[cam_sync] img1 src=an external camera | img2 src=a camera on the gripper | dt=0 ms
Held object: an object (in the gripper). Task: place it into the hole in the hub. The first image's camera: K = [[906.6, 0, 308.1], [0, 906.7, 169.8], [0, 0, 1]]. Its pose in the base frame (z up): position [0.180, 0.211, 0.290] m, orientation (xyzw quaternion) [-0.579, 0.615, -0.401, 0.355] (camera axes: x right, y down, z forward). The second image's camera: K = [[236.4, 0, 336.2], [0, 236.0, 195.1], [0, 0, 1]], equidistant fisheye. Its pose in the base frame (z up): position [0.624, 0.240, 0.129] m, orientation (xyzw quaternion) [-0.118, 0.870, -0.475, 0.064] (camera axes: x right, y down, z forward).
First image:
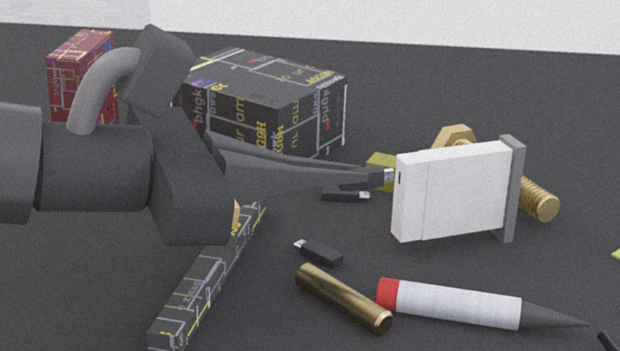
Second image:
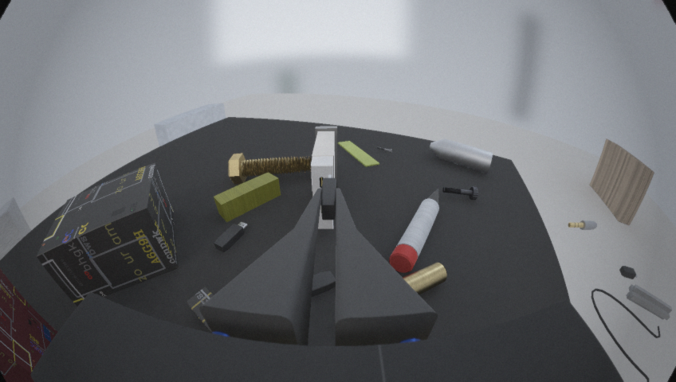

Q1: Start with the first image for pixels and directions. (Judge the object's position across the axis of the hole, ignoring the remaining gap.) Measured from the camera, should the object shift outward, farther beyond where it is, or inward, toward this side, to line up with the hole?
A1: Outward
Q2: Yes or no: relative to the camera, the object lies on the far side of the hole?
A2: No
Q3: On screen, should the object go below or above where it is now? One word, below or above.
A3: below
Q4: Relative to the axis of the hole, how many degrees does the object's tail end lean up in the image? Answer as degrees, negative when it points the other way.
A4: 0
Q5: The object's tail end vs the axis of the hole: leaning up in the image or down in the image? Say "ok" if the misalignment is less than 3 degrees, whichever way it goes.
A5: ok
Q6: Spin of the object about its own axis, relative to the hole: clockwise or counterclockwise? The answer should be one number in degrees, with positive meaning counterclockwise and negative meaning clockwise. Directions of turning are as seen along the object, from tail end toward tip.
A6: 0
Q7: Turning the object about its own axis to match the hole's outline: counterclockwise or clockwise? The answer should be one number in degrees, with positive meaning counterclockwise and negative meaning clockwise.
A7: 0
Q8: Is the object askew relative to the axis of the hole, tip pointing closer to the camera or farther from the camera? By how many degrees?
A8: 0 degrees
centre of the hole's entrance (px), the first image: (399, 178)
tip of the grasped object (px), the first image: (392, 174)
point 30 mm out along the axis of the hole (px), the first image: (353, 184)
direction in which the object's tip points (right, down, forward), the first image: [0.94, -0.12, 0.32]
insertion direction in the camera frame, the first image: [0.94, -0.12, 0.32]
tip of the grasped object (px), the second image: (329, 180)
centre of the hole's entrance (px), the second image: (321, 182)
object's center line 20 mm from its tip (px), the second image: (329, 197)
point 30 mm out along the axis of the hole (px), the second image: (318, 209)
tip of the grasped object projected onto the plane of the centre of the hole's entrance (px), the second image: (330, 174)
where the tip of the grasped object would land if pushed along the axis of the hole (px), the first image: (404, 173)
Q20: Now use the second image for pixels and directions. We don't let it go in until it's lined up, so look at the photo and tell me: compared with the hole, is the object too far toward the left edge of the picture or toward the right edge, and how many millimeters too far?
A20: Toward the right edge, 5 mm
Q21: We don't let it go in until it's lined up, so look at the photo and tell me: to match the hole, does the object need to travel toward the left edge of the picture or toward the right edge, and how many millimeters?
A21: Toward the left edge, 5 mm
